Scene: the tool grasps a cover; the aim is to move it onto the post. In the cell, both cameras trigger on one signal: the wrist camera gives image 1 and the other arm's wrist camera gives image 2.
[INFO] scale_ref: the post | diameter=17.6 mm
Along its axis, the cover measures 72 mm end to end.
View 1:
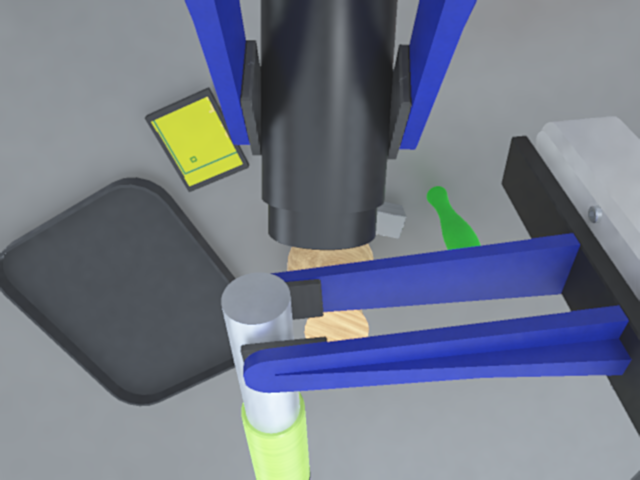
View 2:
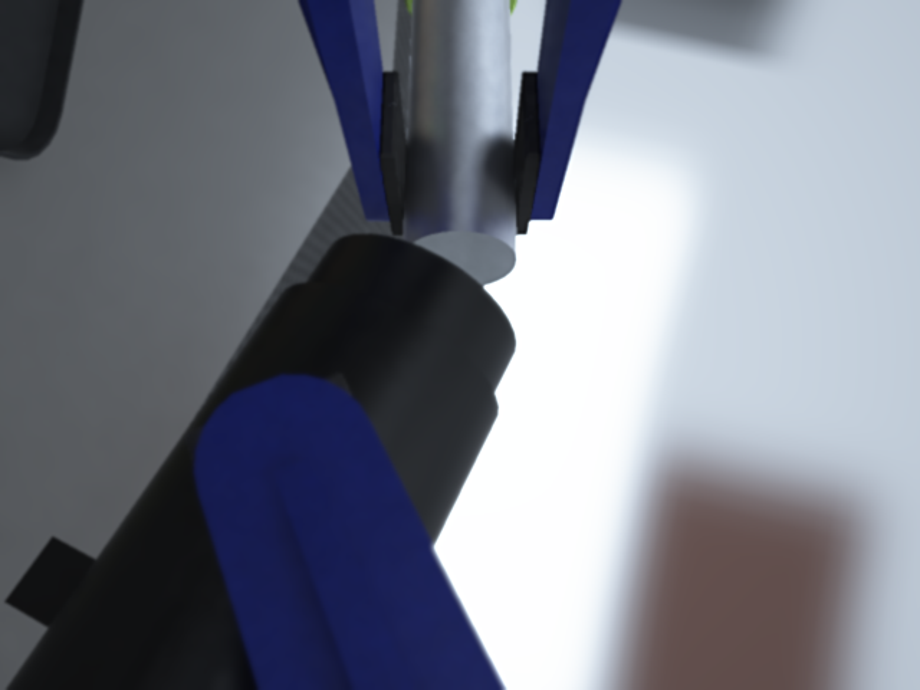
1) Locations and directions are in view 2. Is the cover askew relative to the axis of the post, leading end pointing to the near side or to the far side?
Far side
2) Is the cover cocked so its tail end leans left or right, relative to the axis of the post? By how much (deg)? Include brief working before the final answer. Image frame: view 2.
Leading end at (420,305)
30 mm back along its center line: (292,524)
If it were straight, that would be at (413,556)
The difference has a component of 121.1 px left
At about 9.43 px/mm, that's 121.1 / 9.43 = 12.8 mm
Its tail end leans asin(12.8 / 30) = 25° that way, so its leading end points right
So: 25° left
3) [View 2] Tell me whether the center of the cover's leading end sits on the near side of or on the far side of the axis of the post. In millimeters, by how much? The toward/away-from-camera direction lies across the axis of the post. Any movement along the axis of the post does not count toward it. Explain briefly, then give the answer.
View 2: leading end at (420,305), post at (459,262)
View 1: leading end at (321,233), post at (255,297)
Let g be the gap along the axis, d the offset away from view 2's camera, and s the offset to the right in view 2
s ≈ -5.2 mm
In view 2 it looks 5.3 mm out along the axis: 0.87 g + 0.5 d + 0.01 s = 5.3
In view 1 it looks 18.1 mm across the axis (right is positive): -0.99 d - 0.15 s = 18.1
Solving: g = 16.2 mm, d = -17.5 mm
So: 17.5 mm to the near side
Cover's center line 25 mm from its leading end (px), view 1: (325,128)
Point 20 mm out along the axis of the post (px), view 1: (247,240)
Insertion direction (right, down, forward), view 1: [0.02, 0.73, 0.68]
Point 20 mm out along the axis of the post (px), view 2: (458,384)
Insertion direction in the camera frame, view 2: [0.00, -0.92, 0.40]
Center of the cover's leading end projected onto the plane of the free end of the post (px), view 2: (423,194)
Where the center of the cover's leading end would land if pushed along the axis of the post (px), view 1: (322,279)
